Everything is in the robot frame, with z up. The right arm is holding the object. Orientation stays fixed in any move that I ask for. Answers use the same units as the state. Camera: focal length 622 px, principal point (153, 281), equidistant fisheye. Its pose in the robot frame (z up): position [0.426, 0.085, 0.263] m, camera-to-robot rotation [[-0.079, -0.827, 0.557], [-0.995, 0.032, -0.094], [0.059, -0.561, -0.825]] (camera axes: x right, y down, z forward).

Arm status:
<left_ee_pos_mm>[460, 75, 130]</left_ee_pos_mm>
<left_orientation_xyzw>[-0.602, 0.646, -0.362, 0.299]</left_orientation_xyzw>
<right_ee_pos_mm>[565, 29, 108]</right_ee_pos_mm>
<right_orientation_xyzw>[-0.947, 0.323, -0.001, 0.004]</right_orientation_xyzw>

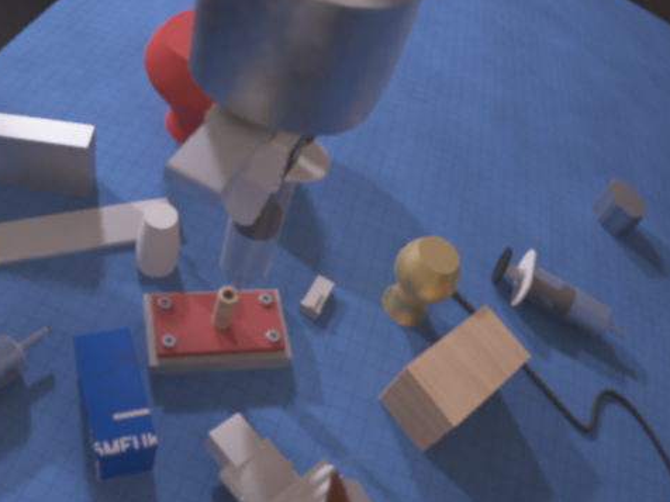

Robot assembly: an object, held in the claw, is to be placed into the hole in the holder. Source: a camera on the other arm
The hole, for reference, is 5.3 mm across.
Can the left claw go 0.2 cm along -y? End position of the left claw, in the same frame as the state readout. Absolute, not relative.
[460, 73, 130]

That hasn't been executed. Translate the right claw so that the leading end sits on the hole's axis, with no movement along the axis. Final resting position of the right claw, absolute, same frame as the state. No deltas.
[566, 32, 108]
